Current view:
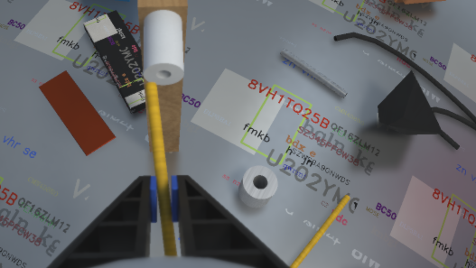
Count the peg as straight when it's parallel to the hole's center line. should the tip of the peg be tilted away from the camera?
yes

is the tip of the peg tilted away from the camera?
no

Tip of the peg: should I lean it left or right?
Right.

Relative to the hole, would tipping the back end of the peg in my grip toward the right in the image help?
No

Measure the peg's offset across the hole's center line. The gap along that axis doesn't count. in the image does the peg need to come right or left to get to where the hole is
right

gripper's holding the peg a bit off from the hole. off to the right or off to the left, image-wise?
to the left

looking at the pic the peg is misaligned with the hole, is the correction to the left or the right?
to the right

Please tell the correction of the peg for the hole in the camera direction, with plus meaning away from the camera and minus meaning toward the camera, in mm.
-2 mm
